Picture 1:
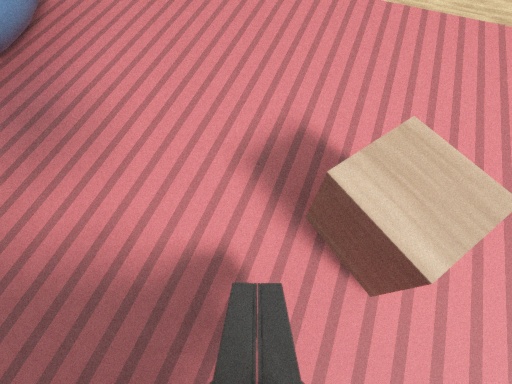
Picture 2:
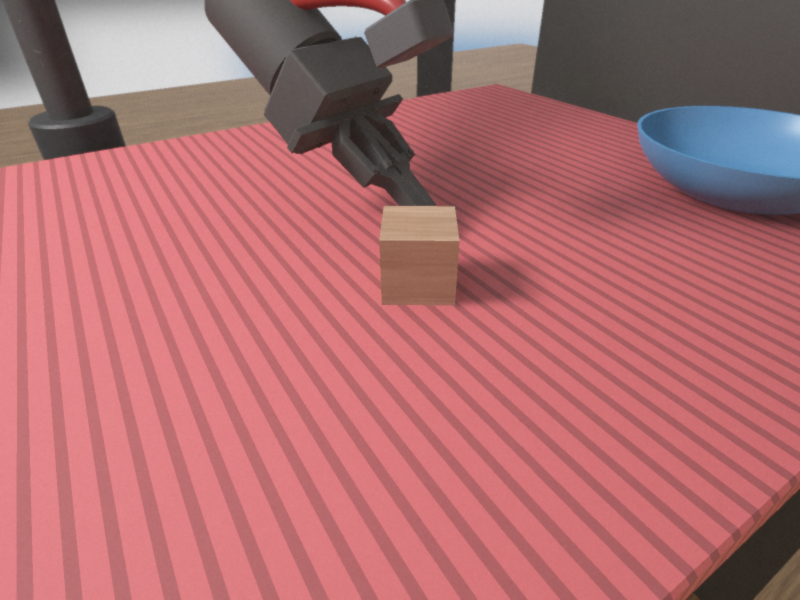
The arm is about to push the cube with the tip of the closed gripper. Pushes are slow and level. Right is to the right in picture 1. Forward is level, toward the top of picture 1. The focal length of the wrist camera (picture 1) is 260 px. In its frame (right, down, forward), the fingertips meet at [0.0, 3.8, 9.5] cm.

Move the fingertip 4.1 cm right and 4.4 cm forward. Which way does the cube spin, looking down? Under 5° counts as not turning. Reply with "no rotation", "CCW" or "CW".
CW
